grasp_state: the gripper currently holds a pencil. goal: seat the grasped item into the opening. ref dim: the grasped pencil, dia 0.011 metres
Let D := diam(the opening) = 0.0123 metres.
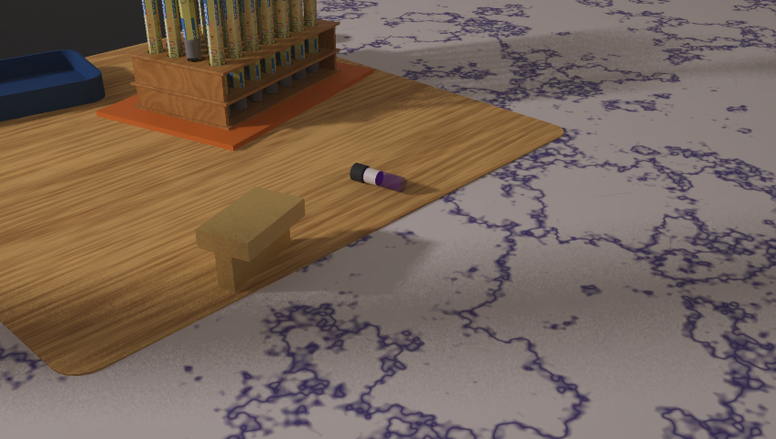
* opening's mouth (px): (196, 59)
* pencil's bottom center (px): (194, 57)
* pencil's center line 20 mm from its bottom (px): (190, 30)
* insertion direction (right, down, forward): [0.00, 0.88, 0.48]
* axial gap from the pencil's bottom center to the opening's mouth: 1.3 mm
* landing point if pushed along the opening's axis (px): (194, 59)
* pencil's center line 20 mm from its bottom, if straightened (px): (191, 30)

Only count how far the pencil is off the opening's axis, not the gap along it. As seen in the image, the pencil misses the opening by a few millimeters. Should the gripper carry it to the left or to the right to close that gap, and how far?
To the right, 1.7 mm

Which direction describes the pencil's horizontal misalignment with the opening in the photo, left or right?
Left

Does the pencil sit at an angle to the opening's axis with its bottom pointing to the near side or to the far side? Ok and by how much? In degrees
near side, 2°

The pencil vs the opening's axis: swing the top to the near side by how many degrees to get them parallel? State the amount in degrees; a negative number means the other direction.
2

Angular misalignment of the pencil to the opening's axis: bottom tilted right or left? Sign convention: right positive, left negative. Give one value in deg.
2
